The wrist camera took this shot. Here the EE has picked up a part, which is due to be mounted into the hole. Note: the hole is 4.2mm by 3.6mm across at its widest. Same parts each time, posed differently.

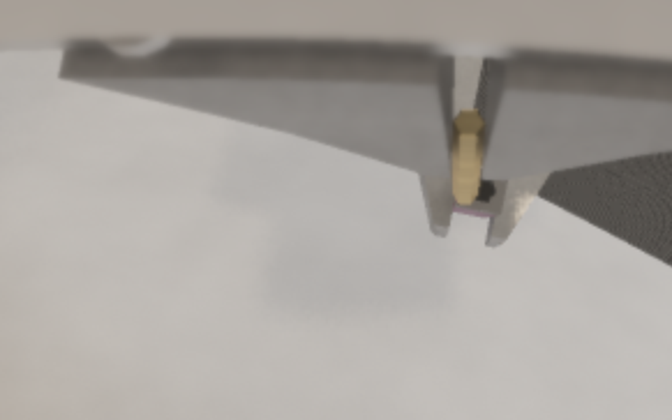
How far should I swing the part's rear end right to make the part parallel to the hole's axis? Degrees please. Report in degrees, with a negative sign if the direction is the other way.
4
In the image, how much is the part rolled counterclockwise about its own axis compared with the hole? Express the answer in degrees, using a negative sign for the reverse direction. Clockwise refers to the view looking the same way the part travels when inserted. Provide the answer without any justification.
8
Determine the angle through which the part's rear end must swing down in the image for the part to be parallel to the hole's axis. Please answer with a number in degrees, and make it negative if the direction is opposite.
11
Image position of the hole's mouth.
[483, 189]

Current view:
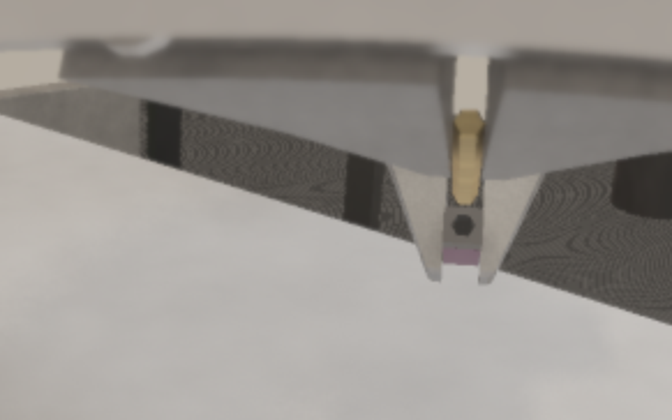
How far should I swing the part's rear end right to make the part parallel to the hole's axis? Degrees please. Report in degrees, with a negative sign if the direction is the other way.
0
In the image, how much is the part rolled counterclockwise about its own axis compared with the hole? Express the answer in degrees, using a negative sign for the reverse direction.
0
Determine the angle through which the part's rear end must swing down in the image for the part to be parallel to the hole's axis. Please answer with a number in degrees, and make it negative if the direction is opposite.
0
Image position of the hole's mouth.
[463, 225]

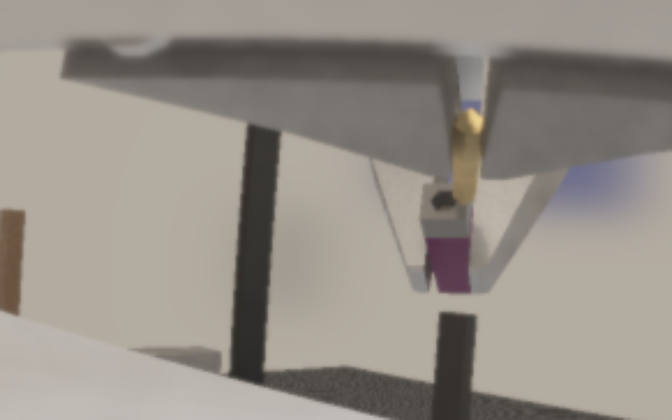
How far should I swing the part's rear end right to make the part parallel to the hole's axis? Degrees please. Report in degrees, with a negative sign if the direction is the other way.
-3
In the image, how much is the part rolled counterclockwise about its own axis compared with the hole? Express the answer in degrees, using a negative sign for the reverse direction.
20
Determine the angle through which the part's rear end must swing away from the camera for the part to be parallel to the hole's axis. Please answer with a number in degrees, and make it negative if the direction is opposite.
21
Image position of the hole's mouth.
[444, 200]
